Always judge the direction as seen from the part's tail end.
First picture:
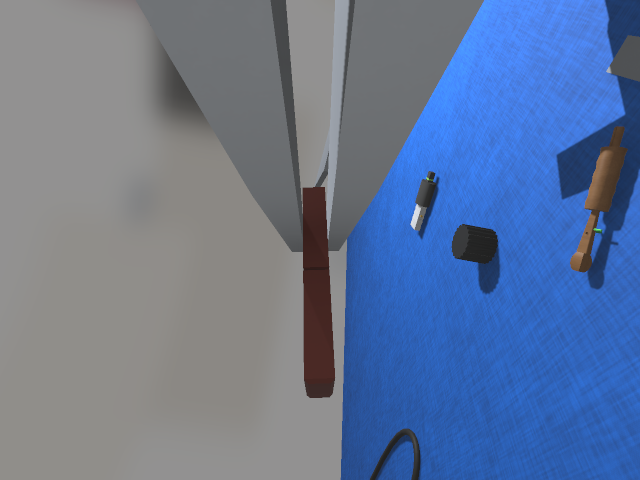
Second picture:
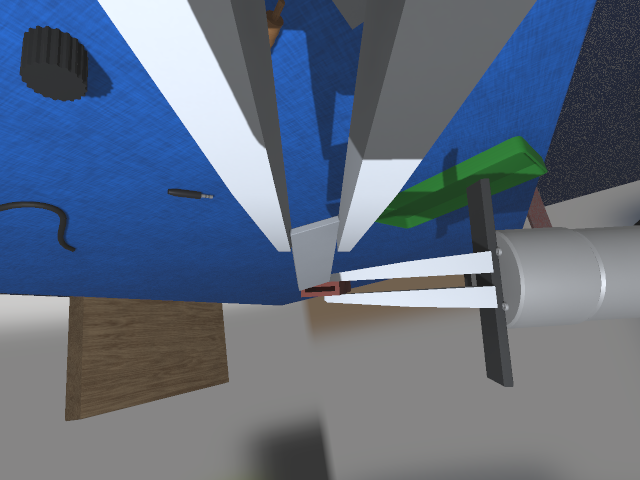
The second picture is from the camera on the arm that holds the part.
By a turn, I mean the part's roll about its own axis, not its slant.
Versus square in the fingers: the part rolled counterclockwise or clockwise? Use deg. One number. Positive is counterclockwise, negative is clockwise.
18
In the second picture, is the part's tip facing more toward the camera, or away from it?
away
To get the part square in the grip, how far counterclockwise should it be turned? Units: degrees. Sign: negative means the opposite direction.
-18
